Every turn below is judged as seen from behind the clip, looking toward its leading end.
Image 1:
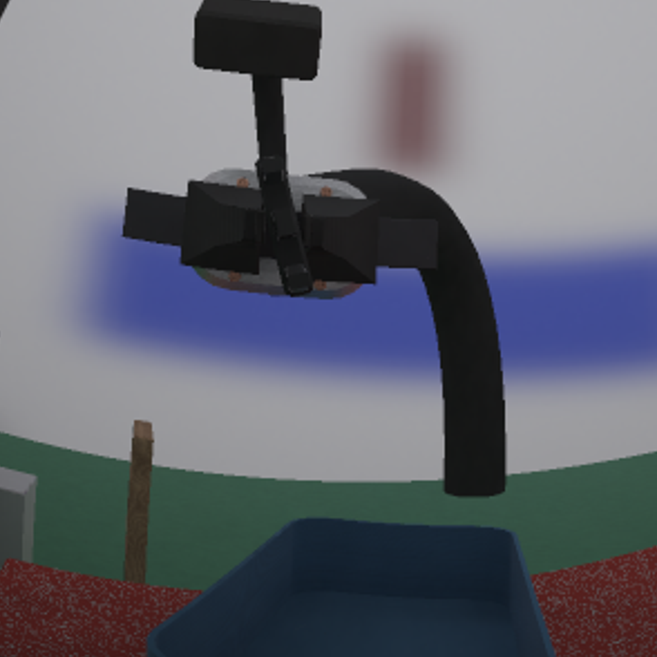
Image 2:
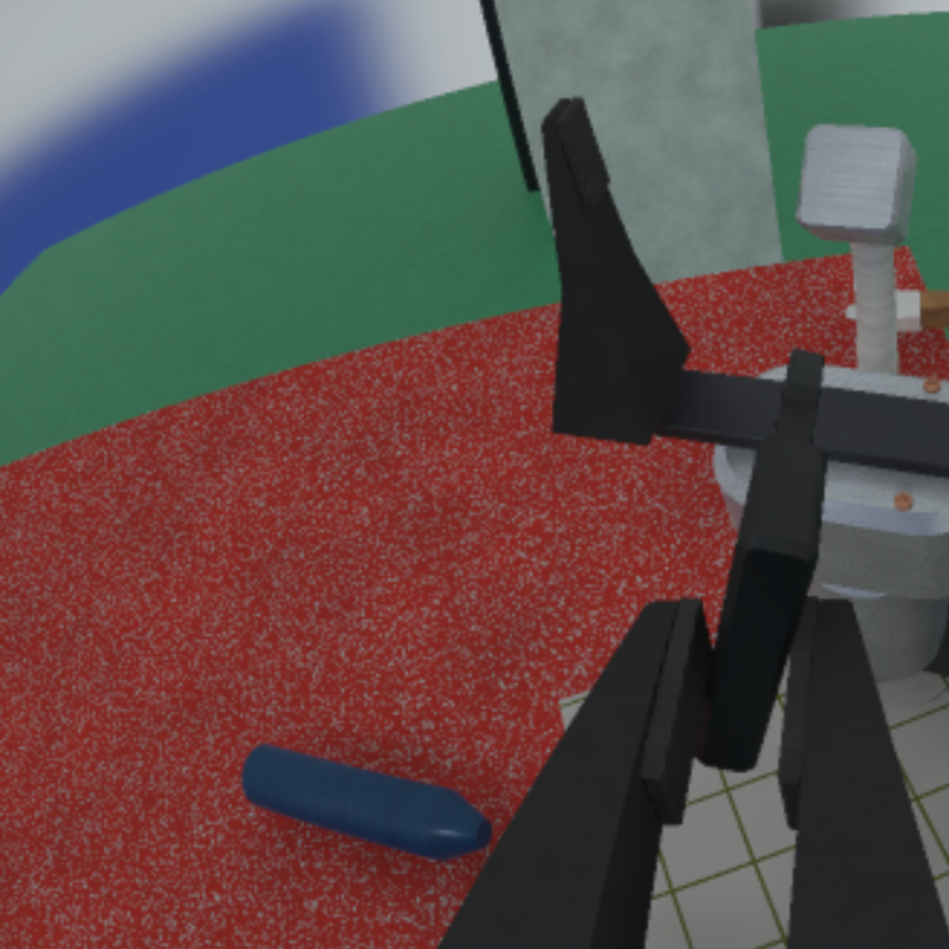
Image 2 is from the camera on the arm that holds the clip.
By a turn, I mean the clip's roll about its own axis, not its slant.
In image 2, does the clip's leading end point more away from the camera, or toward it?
Away

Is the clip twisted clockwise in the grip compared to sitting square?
Yes

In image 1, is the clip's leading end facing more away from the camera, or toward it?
Toward

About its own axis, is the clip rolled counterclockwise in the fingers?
No
